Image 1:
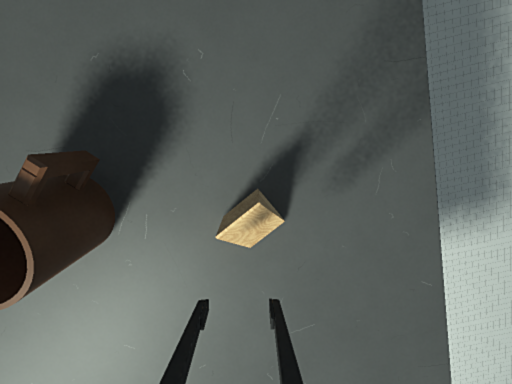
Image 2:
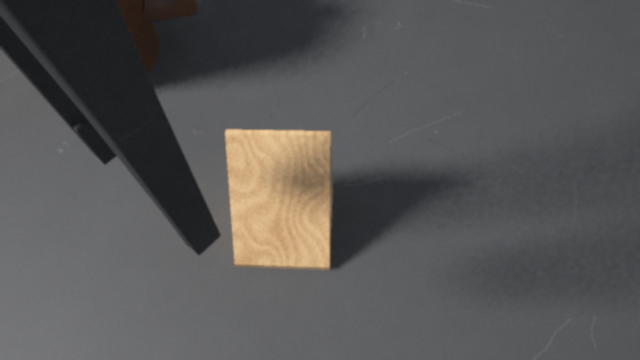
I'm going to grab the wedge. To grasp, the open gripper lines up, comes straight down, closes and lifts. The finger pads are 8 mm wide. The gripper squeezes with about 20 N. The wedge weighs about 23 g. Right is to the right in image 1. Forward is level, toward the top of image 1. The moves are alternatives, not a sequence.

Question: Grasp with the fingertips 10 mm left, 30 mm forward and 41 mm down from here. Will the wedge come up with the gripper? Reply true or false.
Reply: false

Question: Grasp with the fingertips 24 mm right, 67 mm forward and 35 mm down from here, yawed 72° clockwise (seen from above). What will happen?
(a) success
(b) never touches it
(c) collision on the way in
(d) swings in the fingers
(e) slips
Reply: b

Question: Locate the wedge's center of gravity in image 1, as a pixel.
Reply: [249, 219]

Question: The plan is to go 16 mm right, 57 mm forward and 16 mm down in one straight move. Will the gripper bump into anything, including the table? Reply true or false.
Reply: false
